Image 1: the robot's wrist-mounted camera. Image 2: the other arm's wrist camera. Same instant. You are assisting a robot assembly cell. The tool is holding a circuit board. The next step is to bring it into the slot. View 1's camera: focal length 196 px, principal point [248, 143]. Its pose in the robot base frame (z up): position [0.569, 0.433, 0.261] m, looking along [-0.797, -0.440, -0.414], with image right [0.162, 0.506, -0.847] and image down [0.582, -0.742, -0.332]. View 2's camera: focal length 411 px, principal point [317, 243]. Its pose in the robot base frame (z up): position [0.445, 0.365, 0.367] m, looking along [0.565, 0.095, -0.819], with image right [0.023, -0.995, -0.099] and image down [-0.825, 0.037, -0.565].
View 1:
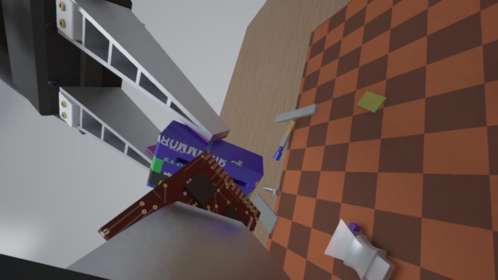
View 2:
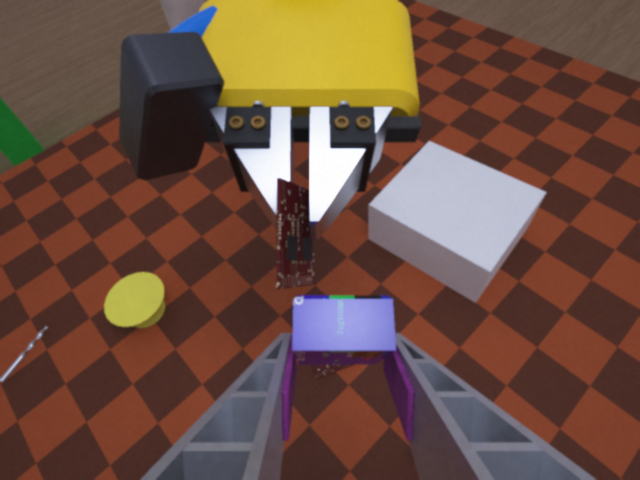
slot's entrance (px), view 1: [212, 173]
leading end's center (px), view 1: [232, 182]
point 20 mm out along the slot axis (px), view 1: [201, 210]
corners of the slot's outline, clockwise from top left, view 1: [178, 158], [247, 184], [245, 188], [176, 162]
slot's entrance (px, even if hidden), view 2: [320, 312]
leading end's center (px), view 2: [296, 286]
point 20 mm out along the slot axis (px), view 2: [319, 258]
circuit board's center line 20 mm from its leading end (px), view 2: [296, 233]
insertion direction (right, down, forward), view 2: [0.00, 0.93, -0.36]
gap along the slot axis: 1.11 cm
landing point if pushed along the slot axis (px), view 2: [296, 316]
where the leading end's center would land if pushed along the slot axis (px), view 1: [235, 164]
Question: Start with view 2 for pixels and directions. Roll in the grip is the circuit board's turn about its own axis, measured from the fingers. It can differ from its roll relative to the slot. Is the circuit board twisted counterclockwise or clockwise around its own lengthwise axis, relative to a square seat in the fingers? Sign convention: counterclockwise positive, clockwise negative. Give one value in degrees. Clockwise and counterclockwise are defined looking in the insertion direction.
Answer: -21
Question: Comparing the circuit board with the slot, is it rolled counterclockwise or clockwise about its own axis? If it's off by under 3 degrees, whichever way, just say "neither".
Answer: clockwise
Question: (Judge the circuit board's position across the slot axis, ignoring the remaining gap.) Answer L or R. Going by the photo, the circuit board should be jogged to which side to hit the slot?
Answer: R
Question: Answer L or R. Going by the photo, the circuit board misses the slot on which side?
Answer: L
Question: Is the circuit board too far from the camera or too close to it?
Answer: Too far from the camera, by 7.1 mm.
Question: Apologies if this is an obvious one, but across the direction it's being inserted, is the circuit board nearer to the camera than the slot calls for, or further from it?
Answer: further
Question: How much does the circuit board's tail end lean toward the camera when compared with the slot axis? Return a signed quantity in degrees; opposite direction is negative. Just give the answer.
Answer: +18
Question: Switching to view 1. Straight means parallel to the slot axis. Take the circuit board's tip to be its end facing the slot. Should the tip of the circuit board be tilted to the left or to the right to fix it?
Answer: The tip should be tilted to the left.
